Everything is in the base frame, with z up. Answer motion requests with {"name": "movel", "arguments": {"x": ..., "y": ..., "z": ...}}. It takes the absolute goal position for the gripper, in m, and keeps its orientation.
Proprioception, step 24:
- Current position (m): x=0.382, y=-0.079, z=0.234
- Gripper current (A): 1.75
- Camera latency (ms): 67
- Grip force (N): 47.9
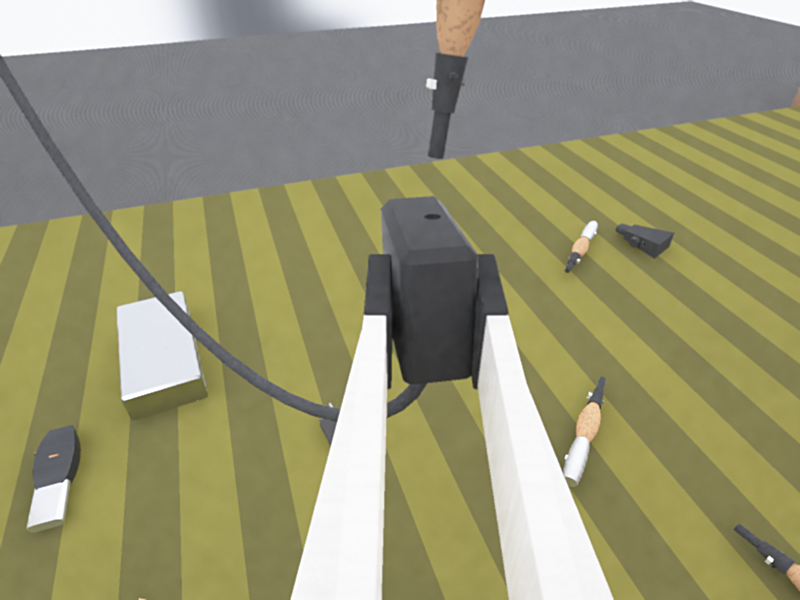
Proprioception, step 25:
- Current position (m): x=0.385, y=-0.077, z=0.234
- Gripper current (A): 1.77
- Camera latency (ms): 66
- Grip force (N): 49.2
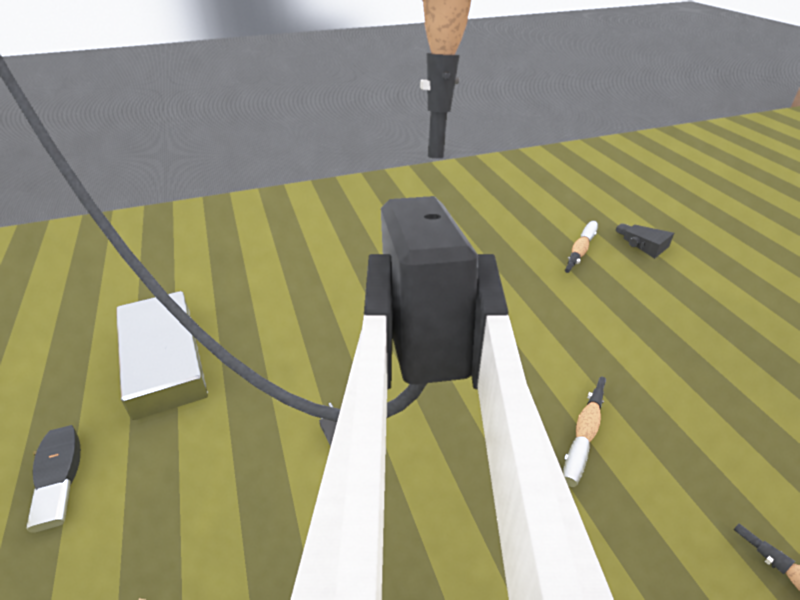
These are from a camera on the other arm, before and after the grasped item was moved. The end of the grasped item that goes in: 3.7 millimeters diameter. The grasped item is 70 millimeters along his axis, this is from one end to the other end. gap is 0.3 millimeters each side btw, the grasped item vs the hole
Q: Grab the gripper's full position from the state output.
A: x=0.385, y=-0.077, z=0.234
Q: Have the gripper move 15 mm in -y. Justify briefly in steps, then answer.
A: Now at x=0.385, y=-0.077, z=0.234
Move by x=0.000, y=-0.015, z=0.000
x: 0.385 + 0.000 = 0.385
y: -0.077 - 0.015 = -0.092
z: 0.234 + 0.000 = 0.234
Final answer: {"name": "movel", "arguments": {"x": 0.385, "y": -0.092, "z": 0.234}}
